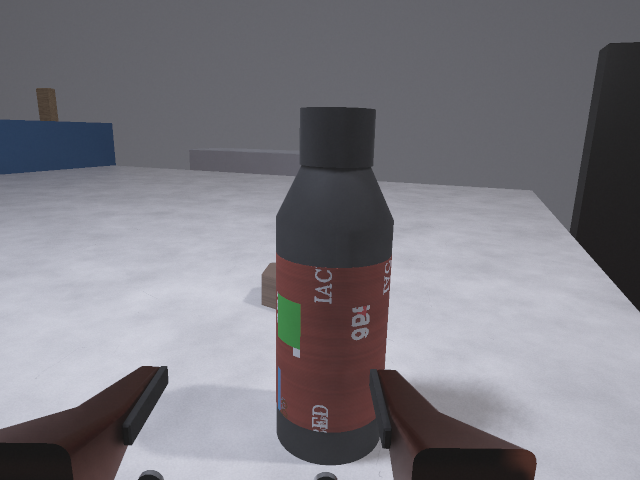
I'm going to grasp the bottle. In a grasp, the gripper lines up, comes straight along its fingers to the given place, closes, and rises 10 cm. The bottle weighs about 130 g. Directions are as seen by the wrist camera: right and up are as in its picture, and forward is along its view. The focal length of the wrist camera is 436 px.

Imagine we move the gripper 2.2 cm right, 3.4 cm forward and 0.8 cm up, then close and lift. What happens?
It's held firmly, and lifts cleanly.

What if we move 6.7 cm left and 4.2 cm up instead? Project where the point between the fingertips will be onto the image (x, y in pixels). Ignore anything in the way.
(65, 249)

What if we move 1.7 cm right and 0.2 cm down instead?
(320, 382)

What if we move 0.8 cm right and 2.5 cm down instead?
(294, 452)

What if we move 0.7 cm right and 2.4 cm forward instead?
(294, 356)

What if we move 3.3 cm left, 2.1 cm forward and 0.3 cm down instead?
(187, 366)

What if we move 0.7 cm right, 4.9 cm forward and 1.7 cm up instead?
(297, 301)

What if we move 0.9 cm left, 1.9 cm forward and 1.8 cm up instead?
(251, 312)
